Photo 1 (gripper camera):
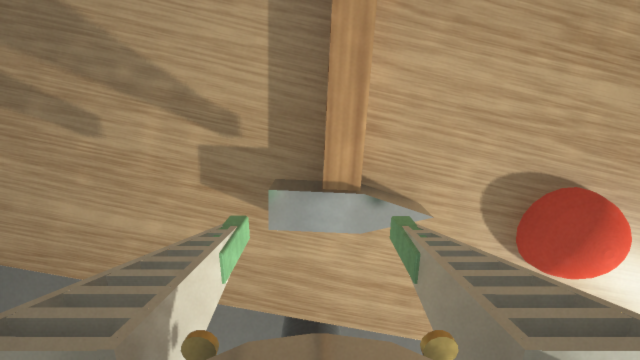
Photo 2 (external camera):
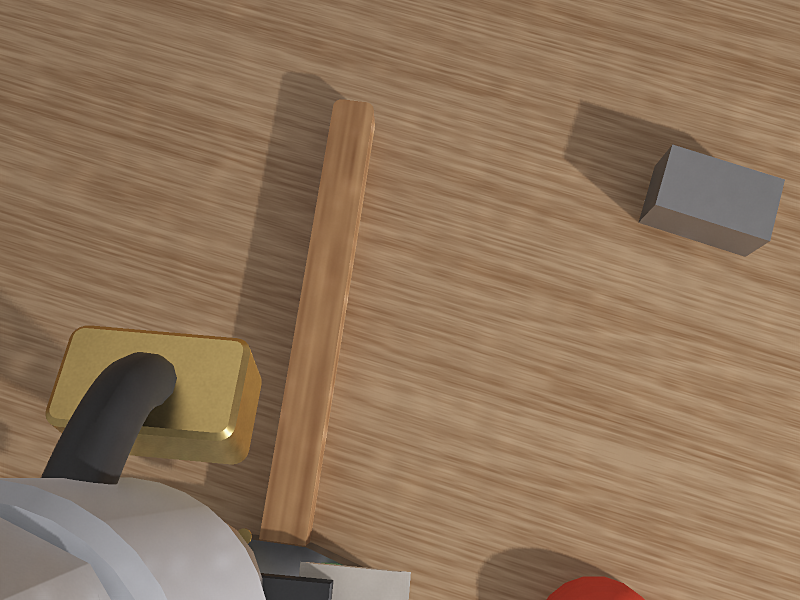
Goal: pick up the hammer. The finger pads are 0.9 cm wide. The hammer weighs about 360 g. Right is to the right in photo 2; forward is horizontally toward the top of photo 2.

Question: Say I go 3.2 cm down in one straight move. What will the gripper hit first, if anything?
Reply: The hammer
